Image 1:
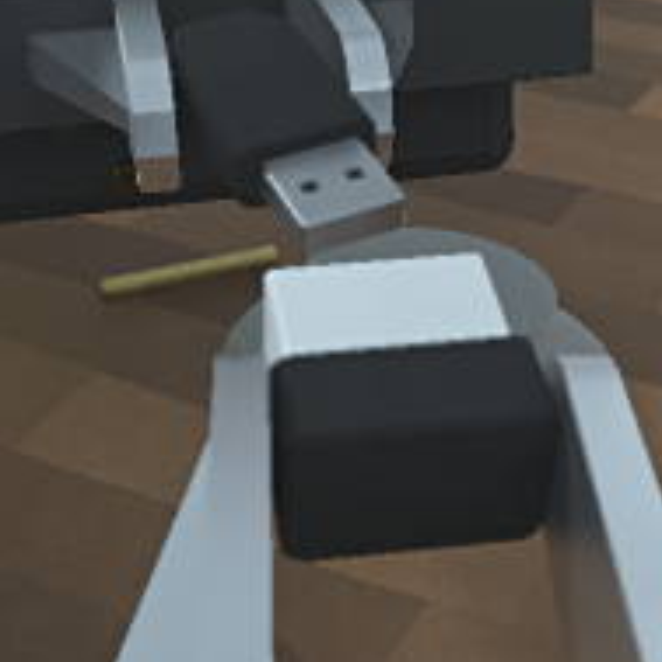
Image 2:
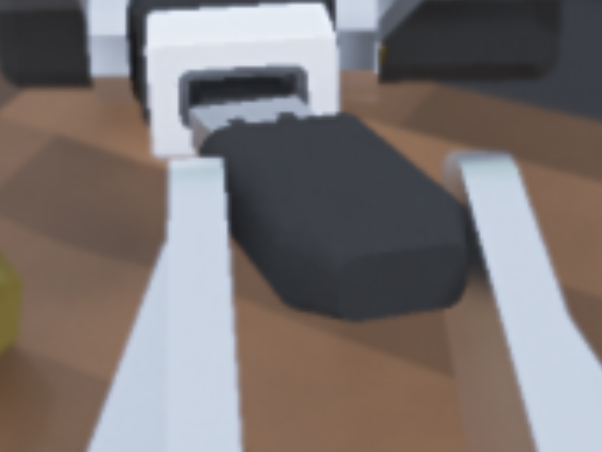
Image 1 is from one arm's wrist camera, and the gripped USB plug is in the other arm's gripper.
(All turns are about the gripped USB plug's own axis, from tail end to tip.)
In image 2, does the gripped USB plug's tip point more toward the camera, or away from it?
Away
